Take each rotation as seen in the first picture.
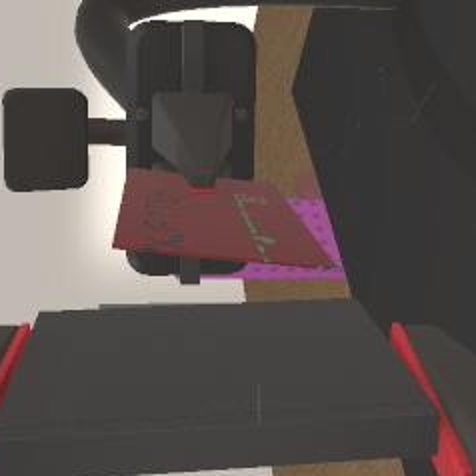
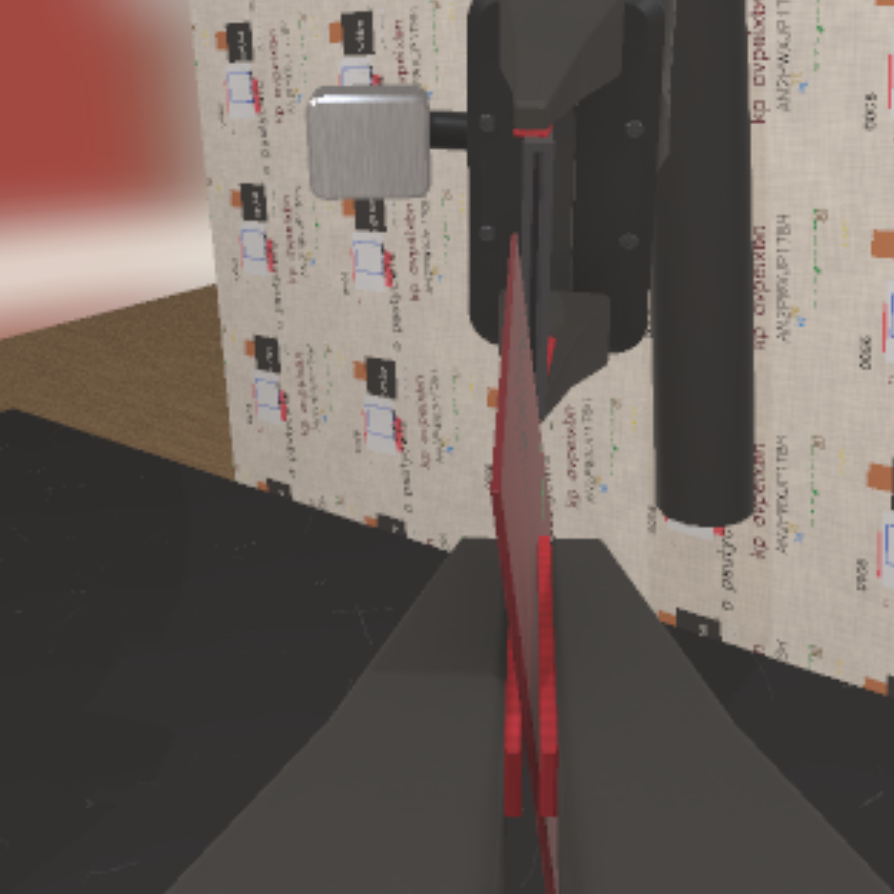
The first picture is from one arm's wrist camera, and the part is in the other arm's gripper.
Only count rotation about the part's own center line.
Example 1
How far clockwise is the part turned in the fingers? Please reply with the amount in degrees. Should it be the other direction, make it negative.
+7
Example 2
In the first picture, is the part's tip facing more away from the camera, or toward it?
toward
